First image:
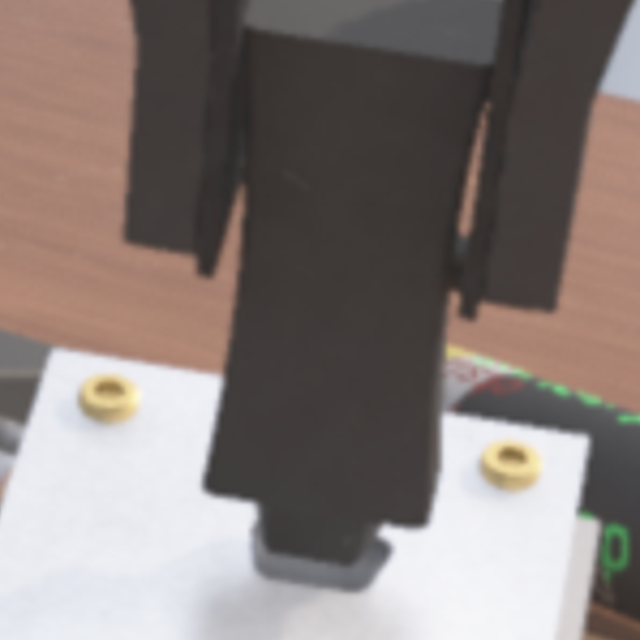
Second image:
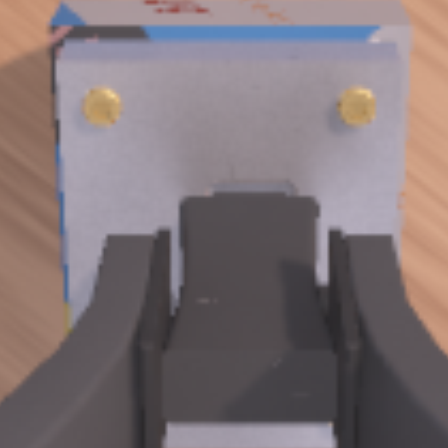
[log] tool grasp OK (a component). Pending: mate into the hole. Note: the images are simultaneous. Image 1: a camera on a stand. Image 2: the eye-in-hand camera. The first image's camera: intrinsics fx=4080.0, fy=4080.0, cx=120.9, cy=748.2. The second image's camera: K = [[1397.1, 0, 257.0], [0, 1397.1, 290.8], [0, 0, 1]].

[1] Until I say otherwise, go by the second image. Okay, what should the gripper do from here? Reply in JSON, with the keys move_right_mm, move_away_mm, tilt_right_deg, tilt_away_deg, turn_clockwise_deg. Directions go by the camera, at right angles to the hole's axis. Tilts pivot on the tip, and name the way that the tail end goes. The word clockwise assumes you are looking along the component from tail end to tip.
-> {"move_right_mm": 0.3, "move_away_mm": 0.1, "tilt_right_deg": 0, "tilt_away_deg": 0, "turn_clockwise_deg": 0}
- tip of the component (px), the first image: x=314, y=539
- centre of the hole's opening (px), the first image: x=316, y=556
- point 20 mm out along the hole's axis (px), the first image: x=341, y=348
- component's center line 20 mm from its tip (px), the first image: x=339, y=329
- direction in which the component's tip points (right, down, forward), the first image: [-0.05, 0.71, 0.70]
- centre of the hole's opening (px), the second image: x=251, y=206
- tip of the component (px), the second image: x=249, y=210
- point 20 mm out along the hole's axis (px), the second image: x=252, y=269
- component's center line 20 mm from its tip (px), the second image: x=249, y=273
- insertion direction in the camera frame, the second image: [0.00, -0.41, 0.91]
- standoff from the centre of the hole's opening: 1.5 mm
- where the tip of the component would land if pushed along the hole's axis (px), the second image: x=249, y=205
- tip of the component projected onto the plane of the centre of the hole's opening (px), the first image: x=312, y=554
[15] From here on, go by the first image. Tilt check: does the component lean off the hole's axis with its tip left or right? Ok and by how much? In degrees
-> 0°
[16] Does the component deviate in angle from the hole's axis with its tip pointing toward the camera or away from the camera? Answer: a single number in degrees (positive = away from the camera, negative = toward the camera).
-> 0
